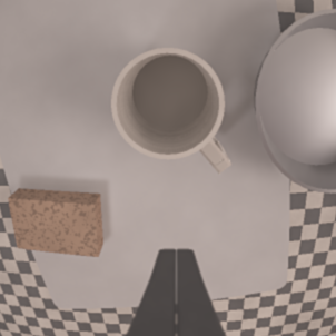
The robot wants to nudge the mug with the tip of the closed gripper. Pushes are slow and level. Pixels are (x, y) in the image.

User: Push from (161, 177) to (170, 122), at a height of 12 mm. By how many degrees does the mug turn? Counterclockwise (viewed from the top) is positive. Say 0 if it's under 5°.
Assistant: 0

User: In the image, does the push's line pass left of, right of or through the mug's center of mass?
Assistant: Through it

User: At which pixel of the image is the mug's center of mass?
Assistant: (174, 102)

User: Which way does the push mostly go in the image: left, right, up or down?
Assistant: up
